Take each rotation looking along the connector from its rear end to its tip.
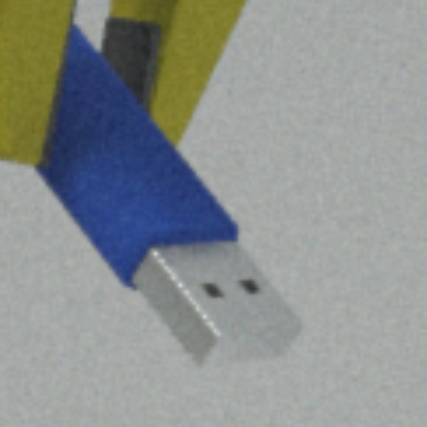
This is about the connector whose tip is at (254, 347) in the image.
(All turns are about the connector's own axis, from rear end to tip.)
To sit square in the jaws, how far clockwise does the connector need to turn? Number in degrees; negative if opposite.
-17
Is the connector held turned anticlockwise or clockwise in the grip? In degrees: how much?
clockwise, 17°
